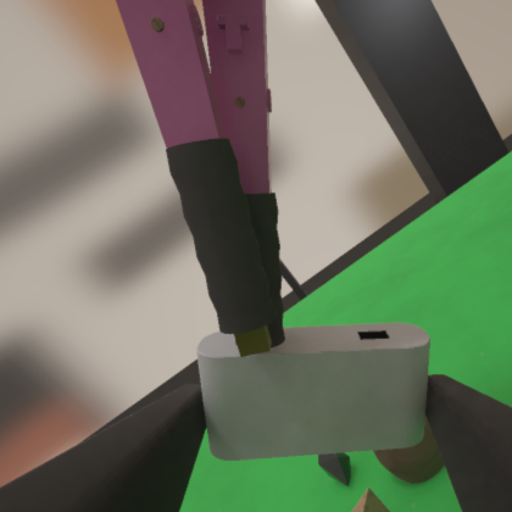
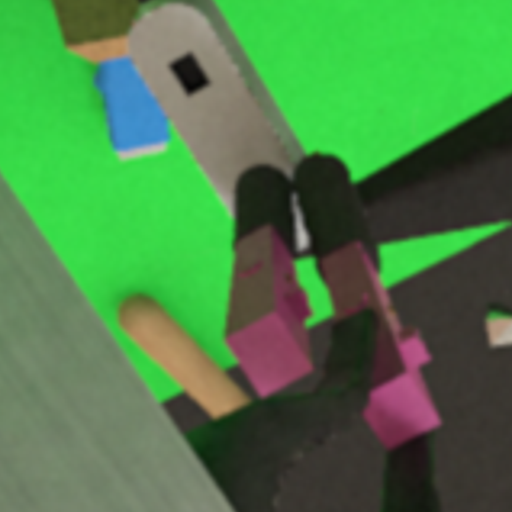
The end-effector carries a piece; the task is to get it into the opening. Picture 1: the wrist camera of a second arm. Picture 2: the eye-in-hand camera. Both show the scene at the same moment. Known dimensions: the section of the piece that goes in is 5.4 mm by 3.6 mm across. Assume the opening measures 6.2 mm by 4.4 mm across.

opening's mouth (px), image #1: (373, 335)
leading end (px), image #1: (256, 350)
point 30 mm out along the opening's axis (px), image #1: (376, 190)
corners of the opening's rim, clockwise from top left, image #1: (357, 331), (385, 330), (389, 338), (361, 339)
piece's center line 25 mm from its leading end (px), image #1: (217, 213)
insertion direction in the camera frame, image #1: [0.01, 0.95, 0.31]
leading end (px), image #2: (316, 165)
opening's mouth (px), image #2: (189, 74)
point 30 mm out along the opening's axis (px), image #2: (180, 121)
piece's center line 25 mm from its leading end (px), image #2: (339, 235)
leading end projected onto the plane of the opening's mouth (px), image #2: (315, 161)
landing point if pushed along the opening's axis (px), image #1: (257, 362)
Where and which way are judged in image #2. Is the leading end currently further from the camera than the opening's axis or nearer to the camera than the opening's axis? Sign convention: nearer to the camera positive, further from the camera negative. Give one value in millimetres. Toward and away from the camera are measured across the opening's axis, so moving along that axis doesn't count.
-15
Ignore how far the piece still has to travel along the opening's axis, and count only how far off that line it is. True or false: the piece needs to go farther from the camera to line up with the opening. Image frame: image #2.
False
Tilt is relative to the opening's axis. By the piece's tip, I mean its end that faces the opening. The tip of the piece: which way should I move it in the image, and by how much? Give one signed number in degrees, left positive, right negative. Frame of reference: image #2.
-6°
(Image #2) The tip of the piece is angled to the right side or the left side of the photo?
It is angled to the left side.
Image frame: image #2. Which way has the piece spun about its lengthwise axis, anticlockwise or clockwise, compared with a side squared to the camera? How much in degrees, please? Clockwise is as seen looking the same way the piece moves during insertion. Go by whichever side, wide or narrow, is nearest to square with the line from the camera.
12° anticlockwise
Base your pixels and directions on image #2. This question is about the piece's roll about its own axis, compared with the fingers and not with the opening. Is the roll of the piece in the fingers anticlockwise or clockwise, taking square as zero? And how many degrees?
0°
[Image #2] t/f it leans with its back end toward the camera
false
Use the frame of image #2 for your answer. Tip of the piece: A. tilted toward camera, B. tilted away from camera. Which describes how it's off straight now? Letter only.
A
